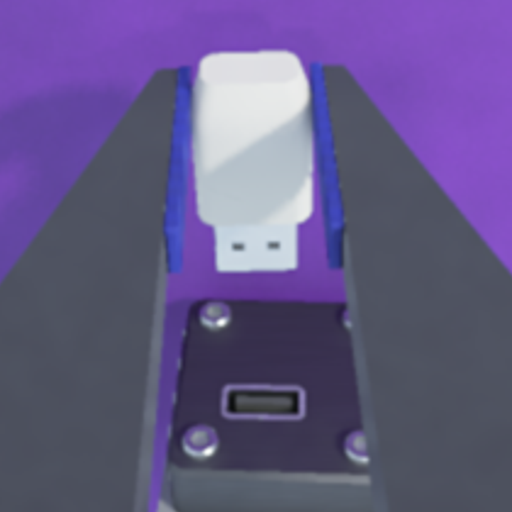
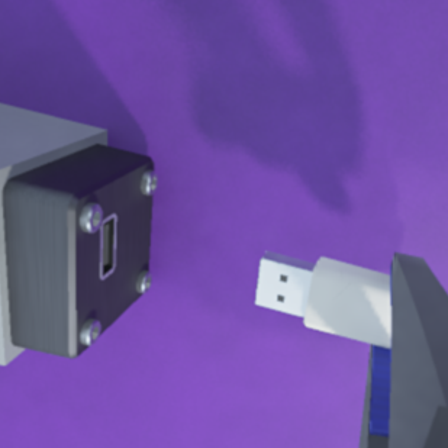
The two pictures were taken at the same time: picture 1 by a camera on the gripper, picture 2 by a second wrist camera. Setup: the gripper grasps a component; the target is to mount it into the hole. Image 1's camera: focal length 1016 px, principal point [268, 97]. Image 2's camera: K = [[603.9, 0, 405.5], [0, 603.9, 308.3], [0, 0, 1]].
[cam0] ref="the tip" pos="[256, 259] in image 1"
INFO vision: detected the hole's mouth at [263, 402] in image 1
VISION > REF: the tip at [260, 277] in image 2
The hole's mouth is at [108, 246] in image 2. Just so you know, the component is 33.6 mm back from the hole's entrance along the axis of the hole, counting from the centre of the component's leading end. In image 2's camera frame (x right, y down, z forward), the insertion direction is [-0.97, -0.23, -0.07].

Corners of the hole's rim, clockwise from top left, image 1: [227, 388], [300, 390], [299, 416], [225, 413]
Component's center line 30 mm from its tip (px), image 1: [251, 115]
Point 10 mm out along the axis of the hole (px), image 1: [262, 365]
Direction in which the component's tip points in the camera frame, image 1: [0.02, 0.76, 0.65]
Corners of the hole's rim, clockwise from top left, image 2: [102, 223], [114, 216], [113, 268], [101, 277]
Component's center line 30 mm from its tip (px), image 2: [388, 312]
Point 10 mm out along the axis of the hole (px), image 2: [153, 257]
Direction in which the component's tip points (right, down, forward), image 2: [-0.97, -0.26, -0.01]
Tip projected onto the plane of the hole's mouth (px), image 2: [112, 241]
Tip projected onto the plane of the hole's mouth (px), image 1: [261, 393]
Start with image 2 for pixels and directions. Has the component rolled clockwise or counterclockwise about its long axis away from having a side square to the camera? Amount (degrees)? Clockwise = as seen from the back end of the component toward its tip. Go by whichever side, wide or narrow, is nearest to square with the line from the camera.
Counterclockwise, 31°
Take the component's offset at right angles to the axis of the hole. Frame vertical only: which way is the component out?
Toward the top
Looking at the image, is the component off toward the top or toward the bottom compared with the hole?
It's off toward the top of the image.
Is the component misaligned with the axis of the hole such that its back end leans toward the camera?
Yes
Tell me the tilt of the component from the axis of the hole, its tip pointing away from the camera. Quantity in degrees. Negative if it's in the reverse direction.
+3
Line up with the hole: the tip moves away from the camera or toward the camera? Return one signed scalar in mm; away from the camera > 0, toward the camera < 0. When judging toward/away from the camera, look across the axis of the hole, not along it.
-1.4
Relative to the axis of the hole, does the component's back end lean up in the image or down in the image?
Down
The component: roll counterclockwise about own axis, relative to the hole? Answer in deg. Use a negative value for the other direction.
+4
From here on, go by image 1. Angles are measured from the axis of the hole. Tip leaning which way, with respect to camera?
Away from the camera.
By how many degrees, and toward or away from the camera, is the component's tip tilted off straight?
3 degrees, away from the camera.
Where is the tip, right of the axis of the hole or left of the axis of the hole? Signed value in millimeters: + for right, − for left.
-0.3
